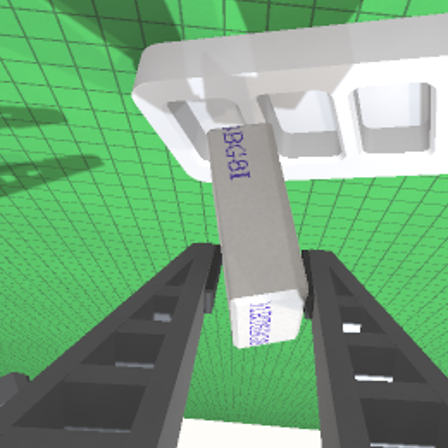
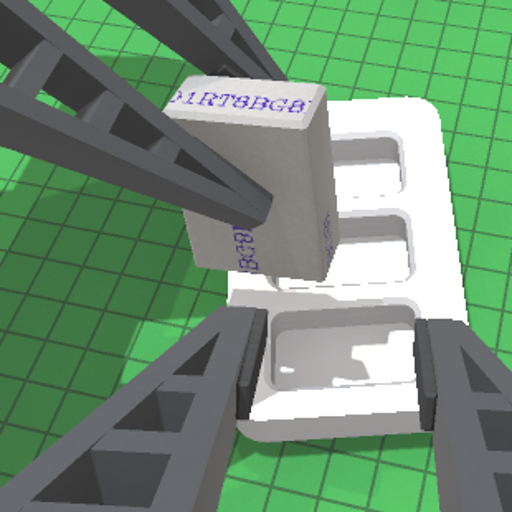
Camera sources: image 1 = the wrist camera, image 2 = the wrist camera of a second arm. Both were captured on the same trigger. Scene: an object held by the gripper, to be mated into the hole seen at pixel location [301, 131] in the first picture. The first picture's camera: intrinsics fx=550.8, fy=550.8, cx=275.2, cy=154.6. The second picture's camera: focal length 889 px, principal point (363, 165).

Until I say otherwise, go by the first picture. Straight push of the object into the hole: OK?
Not yet. Swing the object's back end 14 deg left and 5 deg farther from the camera, pivoting on its leading end. Twist it 15 deg counterclockwise, as seen from its back end. Move the object 12.8 mm right and 9.3 mm farther from the camera. Then slide it straight in.
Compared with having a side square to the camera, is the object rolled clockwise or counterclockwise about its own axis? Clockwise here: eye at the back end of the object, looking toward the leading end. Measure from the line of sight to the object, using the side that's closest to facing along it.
clockwise
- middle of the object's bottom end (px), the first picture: (240, 159)
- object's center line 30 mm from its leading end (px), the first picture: (264, 299)
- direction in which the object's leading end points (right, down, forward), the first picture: [-0.18, -0.81, 0.56]
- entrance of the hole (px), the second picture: (339, 247)
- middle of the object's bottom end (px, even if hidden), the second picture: (269, 254)
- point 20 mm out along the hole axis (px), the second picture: (334, 189)
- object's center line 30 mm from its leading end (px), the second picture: (247, 119)
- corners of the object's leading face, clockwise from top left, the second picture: (221, 229), (336, 242), (321, 282), (201, 267)
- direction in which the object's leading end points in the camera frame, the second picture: [0.06, 0.79, 0.60]
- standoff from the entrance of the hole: 14.4 mm
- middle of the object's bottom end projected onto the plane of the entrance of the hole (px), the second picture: (278, 293)
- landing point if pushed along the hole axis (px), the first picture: (247, 102)
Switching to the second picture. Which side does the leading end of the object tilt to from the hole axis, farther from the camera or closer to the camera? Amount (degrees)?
closer, 15 deg
